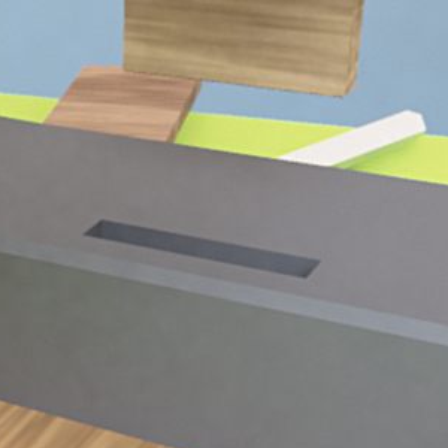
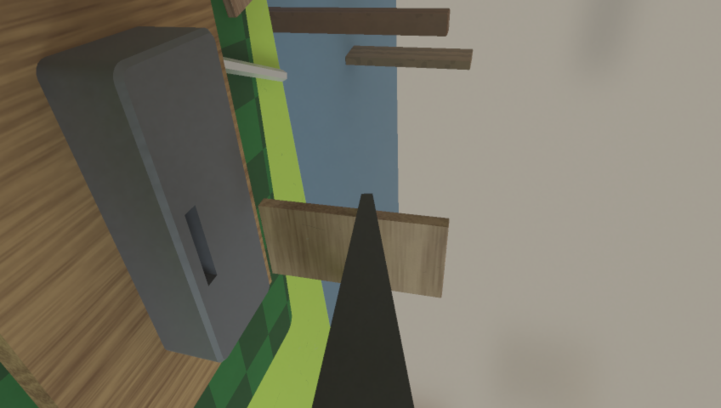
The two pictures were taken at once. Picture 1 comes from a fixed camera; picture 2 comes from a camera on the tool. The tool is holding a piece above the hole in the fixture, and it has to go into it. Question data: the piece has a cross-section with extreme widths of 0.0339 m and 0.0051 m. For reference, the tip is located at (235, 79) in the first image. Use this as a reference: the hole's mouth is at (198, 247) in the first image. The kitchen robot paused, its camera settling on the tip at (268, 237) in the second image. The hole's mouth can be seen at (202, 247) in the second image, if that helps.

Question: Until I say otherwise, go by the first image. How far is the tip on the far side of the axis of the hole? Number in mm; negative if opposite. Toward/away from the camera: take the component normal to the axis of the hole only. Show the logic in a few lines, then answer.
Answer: The first image: tip at (235, 79), hole at (198, 247)
The second image: tip at (268, 237), hole at (202, 247)
Let g be the gap along the axis, d the offset away from the first image's camera, and s the offset to the right in the first image
s ≈ 4.4 mm
In the first image it looks 24.8 mm out along the axis: 0.91 g + 0.42 d = 24.8
In the second image it looks -8.0 mm across the axis (down is positive): -0.92 d + 0.39 s = -8.0
Solving: g = 22.4 mm, d = 10.6 mm
Final answer: 10.6
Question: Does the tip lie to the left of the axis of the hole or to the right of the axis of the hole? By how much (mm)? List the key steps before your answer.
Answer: Tip at (235, 79), hole at (198, 247)
Gap along the axis ≈ 22.4 mm
Pushed straight in, it lands at (228, 219)
Its miss has a component of 29.3 px to the right
Scale that way ≈ 6.72 px/mm
Offset = 29.3 / 6.72 = 4.4 mm
Final answer: right, 4.4 mm
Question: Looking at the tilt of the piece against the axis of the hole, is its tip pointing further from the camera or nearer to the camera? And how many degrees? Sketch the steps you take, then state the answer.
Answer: If it were straight, the piece would be seen about 72° from end-on
It's seen about 74° from end-on
Its back end leans 74 - 72 = 2° further from the camera, so its tip points nearer to the camera
Final answer: nearer, 2°
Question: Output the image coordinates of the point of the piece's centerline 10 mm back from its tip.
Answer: (239, 11)
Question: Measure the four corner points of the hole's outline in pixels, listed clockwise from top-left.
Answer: (82, 235), (101, 219), (322, 260), (305, 278)
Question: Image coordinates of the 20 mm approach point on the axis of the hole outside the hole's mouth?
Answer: (202, 119)
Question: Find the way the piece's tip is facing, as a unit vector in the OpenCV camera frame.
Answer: [0.05, 0.88, 0.46]
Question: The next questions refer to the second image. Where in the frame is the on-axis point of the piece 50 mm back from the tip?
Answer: (393, 253)
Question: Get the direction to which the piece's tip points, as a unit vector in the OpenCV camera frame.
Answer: [-0.97, -0.10, 0.22]
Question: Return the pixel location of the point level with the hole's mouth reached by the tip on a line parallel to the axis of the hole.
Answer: (217, 229)
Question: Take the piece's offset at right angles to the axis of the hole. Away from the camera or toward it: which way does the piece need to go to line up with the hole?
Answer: toward
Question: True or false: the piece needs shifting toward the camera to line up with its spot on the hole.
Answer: True
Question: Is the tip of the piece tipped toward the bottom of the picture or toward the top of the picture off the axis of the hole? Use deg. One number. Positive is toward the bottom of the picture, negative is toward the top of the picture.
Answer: 1
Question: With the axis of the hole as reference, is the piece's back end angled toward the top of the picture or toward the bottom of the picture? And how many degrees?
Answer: up, 1°
